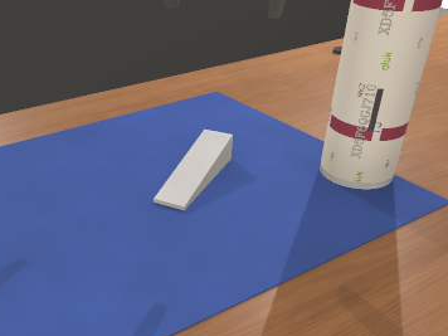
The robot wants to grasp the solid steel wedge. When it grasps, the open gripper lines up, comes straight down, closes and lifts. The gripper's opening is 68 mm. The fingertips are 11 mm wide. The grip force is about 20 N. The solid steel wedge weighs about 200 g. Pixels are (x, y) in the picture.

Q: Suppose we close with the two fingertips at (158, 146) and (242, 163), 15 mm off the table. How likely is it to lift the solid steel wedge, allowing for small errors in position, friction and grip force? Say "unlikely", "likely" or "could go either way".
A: could go either way
